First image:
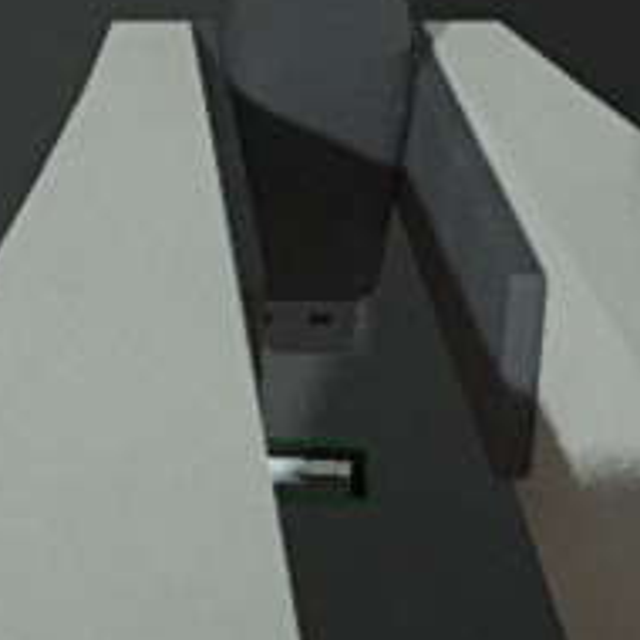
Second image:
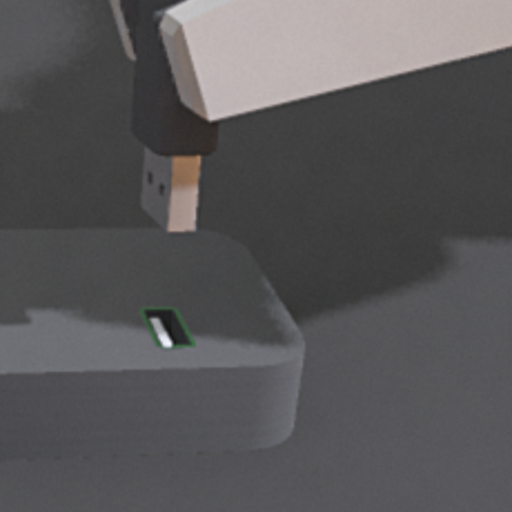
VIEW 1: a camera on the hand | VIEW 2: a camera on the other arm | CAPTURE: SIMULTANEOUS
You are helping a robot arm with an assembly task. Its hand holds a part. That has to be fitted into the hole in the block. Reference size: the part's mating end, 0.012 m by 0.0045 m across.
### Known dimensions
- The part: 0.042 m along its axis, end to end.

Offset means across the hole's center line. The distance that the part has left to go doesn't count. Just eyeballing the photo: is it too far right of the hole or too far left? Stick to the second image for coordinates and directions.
It's too far left.
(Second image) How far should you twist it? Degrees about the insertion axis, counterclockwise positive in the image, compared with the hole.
-6
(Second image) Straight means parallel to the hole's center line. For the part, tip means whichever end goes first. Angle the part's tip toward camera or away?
away
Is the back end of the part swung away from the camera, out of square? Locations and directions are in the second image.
Yes
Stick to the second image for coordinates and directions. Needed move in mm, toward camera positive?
-2.5 mm
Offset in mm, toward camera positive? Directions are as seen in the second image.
2.5 mm
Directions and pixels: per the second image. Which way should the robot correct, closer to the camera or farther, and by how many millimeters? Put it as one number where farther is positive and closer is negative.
+2.5 mm
